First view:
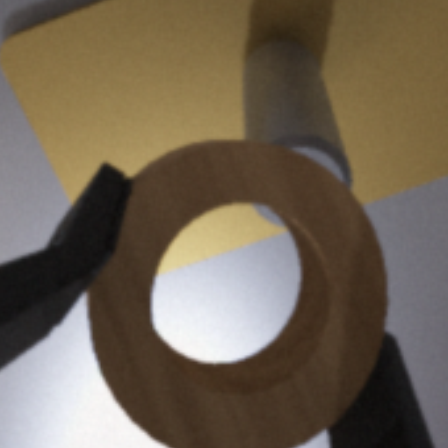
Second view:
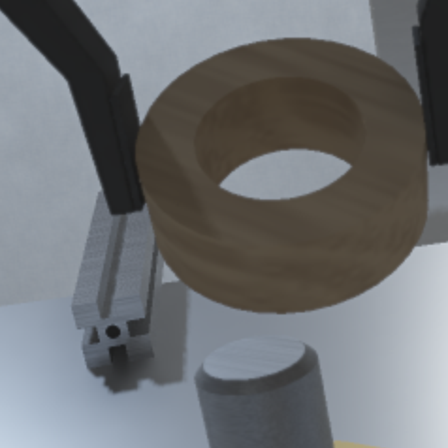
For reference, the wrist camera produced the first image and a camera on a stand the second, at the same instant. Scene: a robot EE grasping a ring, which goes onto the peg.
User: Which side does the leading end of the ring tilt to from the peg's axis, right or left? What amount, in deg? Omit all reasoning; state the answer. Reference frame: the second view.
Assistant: Left, 0.8°
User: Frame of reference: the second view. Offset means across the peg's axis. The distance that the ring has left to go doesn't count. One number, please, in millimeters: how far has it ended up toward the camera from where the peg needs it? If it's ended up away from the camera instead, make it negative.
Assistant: -11.9 mm
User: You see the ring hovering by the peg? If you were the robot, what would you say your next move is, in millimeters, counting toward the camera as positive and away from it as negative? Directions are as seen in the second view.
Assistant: +11.9 mm
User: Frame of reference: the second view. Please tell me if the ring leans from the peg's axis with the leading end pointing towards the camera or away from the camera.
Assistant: Away
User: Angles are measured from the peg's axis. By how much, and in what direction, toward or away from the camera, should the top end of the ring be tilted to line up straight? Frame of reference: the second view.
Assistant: 27.9° away from the camera
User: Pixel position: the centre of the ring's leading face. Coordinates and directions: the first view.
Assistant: (223, 276)
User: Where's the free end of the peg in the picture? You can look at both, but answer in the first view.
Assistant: (299, 187)
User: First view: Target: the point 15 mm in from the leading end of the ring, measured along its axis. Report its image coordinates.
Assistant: (241, 294)
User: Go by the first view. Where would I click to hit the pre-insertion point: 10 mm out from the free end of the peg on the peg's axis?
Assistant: (304, 215)
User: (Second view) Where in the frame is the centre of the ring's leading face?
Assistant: (289, 208)
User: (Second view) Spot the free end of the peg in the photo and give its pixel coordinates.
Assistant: (253, 356)
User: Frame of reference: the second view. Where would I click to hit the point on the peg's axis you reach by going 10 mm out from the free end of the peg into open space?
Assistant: (243, 303)
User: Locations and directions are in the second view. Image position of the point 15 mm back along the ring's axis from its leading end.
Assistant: (280, 144)
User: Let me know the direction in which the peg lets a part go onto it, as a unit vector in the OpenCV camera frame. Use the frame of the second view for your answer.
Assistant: [0.17, 0.87, 0.47]
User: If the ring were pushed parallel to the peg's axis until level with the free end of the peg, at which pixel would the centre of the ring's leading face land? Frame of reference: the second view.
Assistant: (309, 319)
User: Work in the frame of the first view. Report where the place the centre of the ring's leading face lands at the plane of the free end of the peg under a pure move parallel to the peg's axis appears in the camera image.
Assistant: (224, 211)
